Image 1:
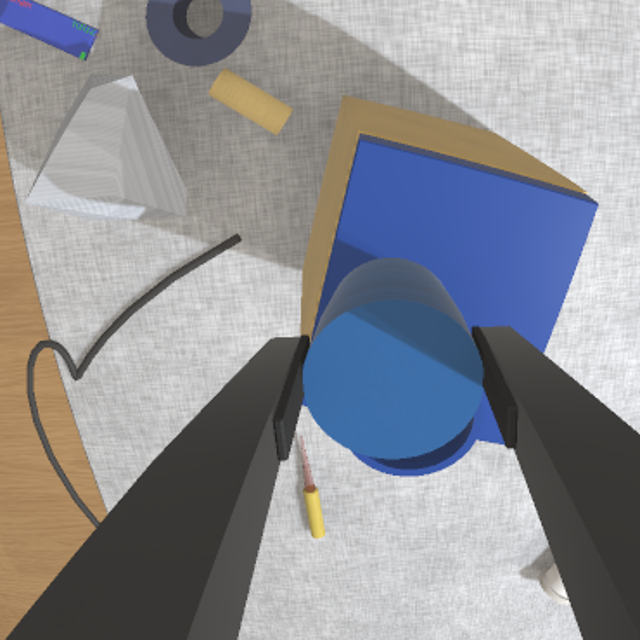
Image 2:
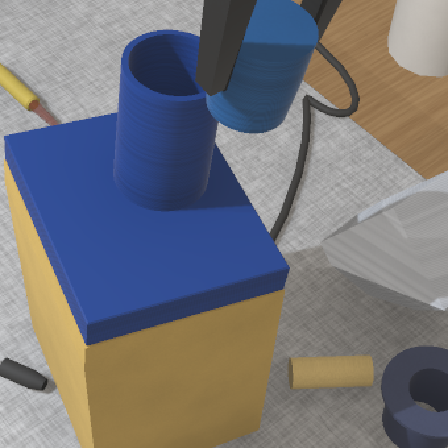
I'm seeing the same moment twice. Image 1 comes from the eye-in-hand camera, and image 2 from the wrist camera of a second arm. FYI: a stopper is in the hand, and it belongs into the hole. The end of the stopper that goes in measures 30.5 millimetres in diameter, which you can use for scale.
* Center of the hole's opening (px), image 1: [411, 420]
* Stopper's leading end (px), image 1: [390, 314]
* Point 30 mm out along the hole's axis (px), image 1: [419, 498]
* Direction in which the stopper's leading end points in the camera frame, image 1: [0.00, -0.37, 0.93]
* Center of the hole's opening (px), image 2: [174, 64]
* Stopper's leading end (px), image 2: [246, 104]
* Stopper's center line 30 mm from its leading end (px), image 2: [264, 30]
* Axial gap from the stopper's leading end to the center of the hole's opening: 4 mm
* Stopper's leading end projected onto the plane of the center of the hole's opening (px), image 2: [244, 113]
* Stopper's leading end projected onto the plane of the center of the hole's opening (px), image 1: [390, 307]

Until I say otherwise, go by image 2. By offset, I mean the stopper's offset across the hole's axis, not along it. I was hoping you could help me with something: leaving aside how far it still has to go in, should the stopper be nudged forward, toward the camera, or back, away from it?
back

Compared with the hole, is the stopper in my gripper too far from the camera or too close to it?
It's too close to the camera.

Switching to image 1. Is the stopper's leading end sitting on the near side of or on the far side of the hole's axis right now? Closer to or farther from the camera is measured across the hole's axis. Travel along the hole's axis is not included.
Near side
